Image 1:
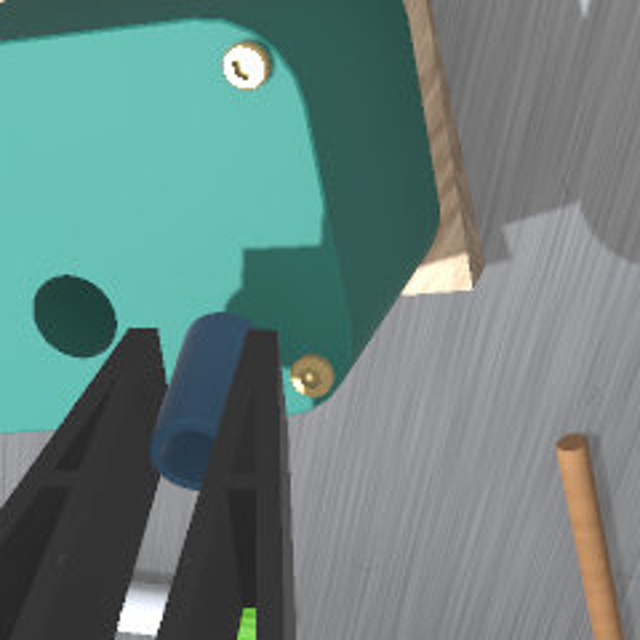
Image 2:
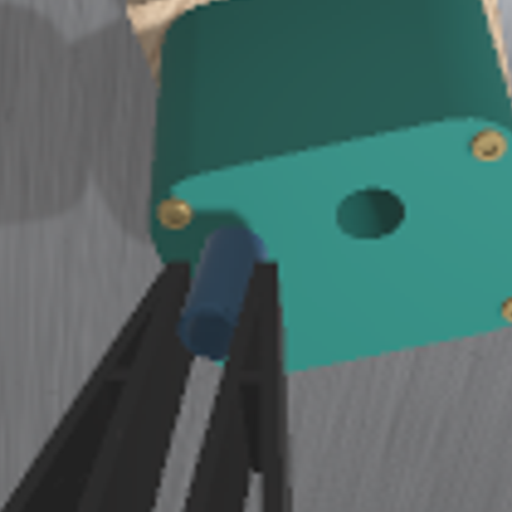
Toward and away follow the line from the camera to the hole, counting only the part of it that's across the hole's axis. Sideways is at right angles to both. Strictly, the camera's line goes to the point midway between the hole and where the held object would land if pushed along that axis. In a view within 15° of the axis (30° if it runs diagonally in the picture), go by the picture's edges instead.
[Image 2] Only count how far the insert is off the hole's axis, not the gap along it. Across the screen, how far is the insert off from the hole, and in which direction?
20.7 mm to the left
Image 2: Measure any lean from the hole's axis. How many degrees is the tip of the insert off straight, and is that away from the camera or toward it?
11°, away from the camera
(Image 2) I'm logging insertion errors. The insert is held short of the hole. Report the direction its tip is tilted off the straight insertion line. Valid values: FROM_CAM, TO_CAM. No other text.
FROM_CAM
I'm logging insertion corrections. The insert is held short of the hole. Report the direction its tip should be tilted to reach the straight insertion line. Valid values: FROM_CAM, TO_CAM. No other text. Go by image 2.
TO_CAM
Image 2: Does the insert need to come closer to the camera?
Yes.
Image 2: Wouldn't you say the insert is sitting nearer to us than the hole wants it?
No
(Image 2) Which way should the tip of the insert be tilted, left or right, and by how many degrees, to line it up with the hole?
Left, 9 degrees
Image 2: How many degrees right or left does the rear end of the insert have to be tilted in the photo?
9° right.
